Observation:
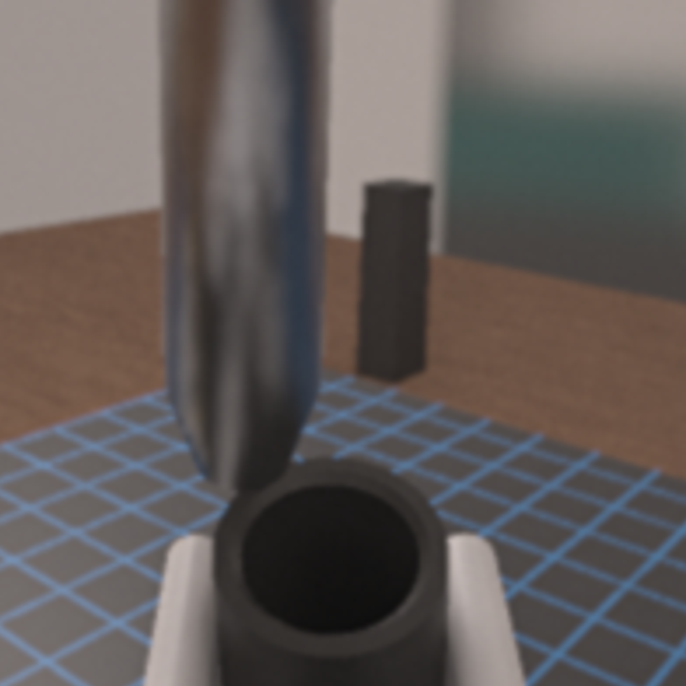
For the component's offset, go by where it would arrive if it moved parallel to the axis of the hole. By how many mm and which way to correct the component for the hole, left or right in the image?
7.7 mm right
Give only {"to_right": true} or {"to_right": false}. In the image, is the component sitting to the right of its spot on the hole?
{"to_right": false}
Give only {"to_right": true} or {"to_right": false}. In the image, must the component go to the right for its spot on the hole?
{"to_right": true}
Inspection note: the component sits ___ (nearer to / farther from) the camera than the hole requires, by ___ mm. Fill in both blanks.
Farther from, 9.1 mm
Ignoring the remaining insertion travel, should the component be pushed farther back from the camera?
No.
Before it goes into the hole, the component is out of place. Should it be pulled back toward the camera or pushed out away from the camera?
Pulled back
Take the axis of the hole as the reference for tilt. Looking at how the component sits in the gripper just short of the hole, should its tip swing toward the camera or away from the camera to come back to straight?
Its tip should swing 7° away from the camera.
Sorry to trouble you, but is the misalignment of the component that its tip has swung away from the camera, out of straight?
No
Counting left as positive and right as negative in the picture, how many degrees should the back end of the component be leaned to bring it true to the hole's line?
3°
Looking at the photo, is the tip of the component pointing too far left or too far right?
It's pointing too far left.
